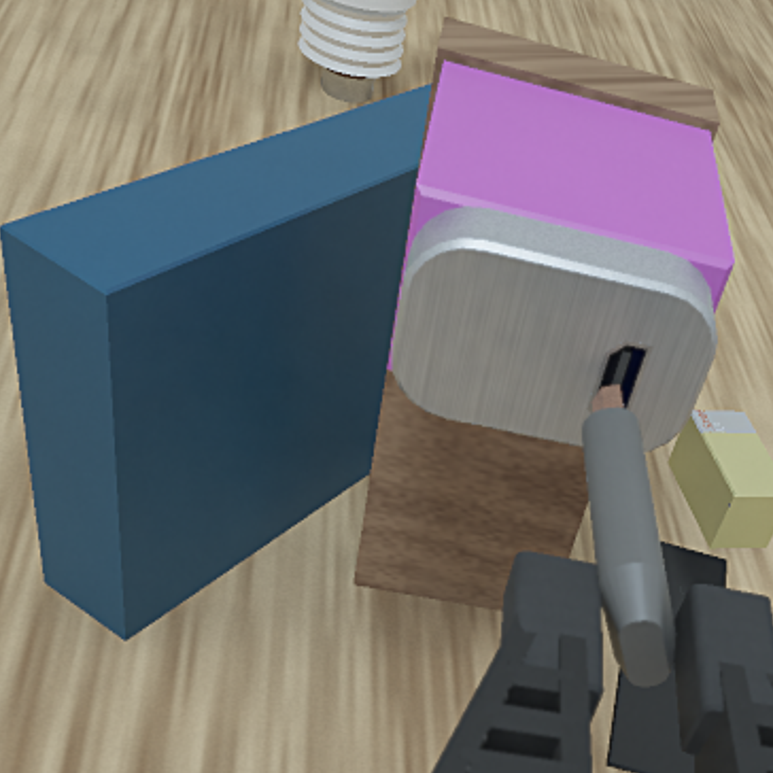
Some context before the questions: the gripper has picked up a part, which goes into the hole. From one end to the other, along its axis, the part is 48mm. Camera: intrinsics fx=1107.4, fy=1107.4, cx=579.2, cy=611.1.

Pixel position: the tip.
x=611, y=424
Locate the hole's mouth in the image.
x=617, y=385
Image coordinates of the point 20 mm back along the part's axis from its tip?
x=623, y=508
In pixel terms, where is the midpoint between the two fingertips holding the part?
x=637, y=597
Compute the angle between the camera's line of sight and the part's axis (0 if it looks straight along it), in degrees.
36
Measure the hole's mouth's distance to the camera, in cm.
17.4 cm
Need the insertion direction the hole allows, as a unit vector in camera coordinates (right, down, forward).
[0.00, -0.72, 0.69]
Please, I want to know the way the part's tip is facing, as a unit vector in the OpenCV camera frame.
[-0.06, -0.71, 0.70]
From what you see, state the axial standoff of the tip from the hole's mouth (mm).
5.1
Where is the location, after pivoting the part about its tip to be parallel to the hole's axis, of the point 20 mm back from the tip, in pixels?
x=614, y=510
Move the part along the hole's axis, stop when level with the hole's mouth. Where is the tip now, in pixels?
x=610, y=404
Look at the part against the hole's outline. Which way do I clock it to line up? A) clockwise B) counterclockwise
A
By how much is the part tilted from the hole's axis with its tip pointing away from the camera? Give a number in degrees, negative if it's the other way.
1
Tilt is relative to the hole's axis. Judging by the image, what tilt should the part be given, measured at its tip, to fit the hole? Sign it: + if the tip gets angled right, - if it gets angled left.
4°
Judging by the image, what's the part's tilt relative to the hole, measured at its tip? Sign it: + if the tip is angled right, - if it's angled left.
-4°
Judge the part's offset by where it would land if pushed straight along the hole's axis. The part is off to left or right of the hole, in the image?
Left
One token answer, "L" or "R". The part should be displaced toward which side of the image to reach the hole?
R
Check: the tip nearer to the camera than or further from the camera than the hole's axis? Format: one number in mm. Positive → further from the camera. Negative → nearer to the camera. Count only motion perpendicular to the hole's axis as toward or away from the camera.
3.4
